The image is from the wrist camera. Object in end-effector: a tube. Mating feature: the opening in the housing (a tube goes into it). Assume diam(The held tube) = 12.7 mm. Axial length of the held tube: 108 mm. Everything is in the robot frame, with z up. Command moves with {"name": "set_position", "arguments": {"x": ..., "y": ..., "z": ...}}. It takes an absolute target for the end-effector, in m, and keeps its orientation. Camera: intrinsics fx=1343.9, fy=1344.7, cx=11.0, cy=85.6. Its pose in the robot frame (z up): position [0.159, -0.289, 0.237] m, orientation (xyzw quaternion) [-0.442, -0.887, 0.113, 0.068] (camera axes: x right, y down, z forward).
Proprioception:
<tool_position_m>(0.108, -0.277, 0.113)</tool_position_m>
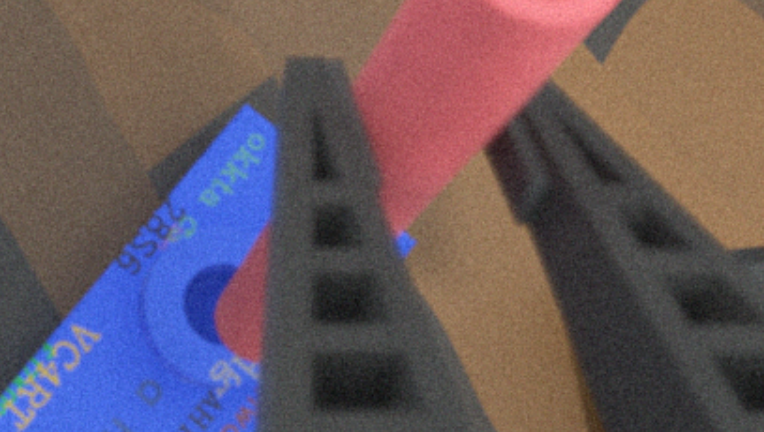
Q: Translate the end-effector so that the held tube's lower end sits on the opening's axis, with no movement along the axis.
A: {"name": "set_position", "arguments": {"x": 0.106, "y": -0.281, "z": 0.113}}

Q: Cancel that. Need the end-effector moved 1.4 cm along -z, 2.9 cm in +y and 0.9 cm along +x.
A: {"name": "set_position", "arguments": {"x": 0.117, "y": -0.248, "z": 0.099}}
